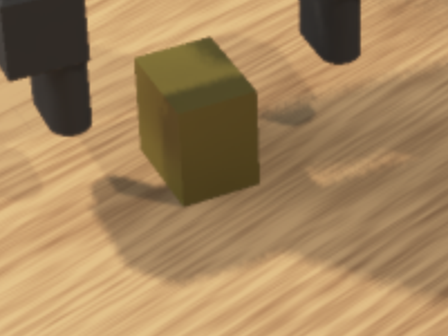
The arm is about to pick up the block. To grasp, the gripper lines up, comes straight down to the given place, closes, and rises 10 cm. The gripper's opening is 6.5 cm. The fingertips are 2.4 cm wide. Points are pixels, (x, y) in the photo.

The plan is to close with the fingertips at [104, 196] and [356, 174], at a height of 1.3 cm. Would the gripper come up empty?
Yes
